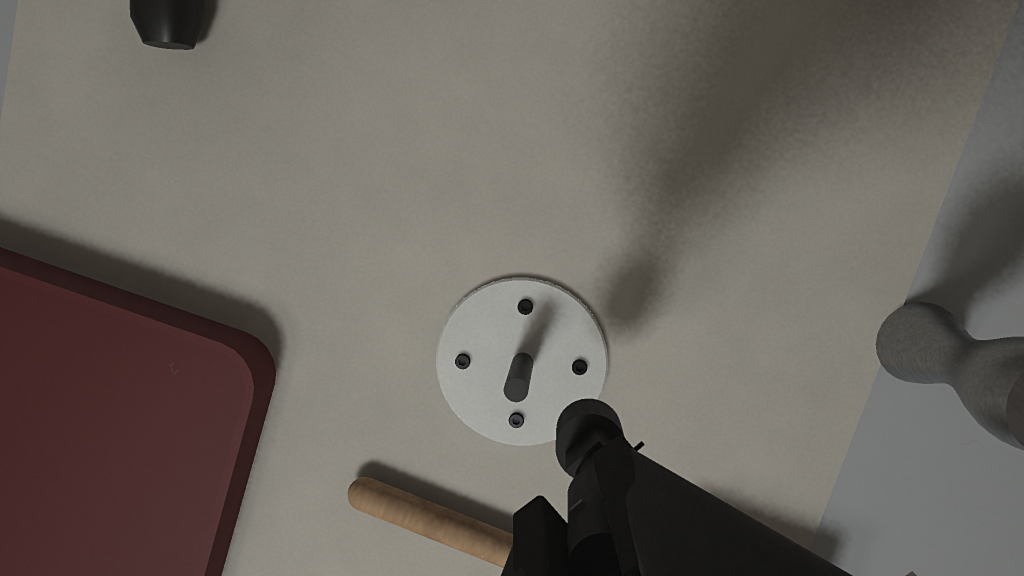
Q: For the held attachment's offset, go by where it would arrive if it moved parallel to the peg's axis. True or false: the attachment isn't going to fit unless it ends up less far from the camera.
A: True
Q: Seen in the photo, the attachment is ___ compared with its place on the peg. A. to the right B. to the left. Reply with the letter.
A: A
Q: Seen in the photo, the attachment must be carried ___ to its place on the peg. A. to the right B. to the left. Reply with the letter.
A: B
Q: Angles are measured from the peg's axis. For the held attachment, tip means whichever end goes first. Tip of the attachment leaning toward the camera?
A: No
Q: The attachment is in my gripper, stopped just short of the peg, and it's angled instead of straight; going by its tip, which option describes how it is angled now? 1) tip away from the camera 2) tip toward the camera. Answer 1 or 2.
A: 1
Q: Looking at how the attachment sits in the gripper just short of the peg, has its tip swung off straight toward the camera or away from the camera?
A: Its tip has swung 3° away from the camera.
